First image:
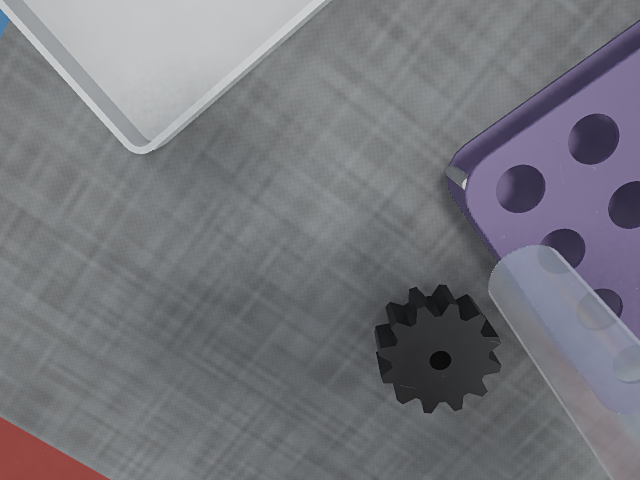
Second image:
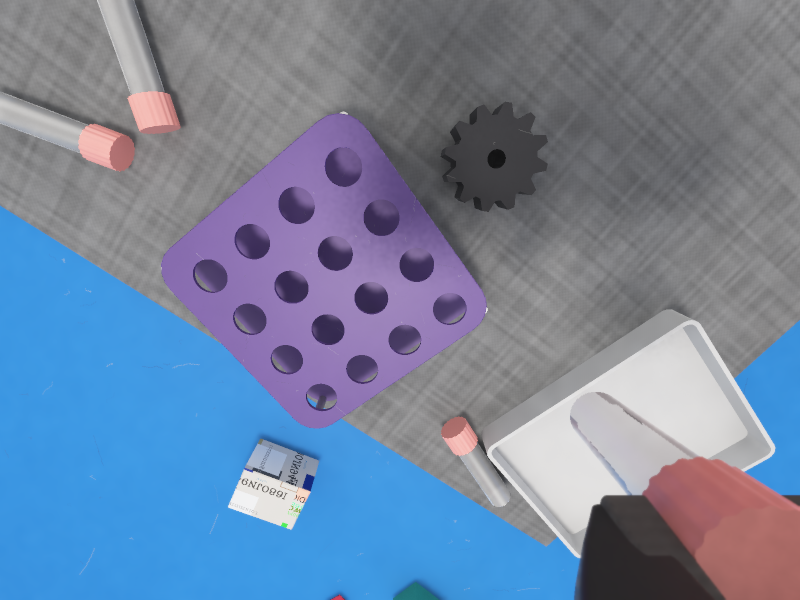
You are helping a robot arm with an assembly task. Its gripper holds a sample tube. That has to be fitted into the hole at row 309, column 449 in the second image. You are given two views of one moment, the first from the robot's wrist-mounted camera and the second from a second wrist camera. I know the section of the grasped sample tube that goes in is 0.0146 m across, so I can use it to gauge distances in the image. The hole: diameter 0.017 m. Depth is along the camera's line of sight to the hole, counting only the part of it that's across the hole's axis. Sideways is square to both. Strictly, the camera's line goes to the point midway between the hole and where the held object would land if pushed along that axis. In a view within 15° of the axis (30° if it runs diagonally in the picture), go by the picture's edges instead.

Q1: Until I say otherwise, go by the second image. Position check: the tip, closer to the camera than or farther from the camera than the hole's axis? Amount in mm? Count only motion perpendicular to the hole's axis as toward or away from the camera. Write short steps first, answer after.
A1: The second image: tip at [595, 416], hole at [449, 309]
The first image: tip at [523, 274], hole at [520, 189]
Let g be the gap along the axis, d the offset away from the second image's camera, and s the offset to the right in the second image
s ≈ 24.7 mm
In the second image it looks 43.5 mm out along the axis: 0.34 g + 0.92 d - 0.17 s = 43.5
In the first image it looks 9.1 mm out along the axis: 0.39 g - 0.81 d - 0.43 s = 9.1
Solving: g = 89.5 mm, d = 18.8 mm
So: Farther, 18.8 mm

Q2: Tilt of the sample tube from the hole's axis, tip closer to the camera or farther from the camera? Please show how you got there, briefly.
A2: If it were straight, the sample tube would be seen about 42° from end-on
It's seen about 24° from end-on
Its back end leans 42 - 24 = 18° closer to the camera, so its tip points farther from the camera
So: Farther

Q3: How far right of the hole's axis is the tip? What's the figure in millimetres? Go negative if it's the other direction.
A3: 24.7
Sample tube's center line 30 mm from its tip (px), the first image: [621, 400]
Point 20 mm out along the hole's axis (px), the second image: [455, 323]
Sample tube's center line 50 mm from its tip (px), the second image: [702, 514]
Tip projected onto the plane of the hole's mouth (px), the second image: [510, 313]
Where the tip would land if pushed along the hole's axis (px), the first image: [431, 182]
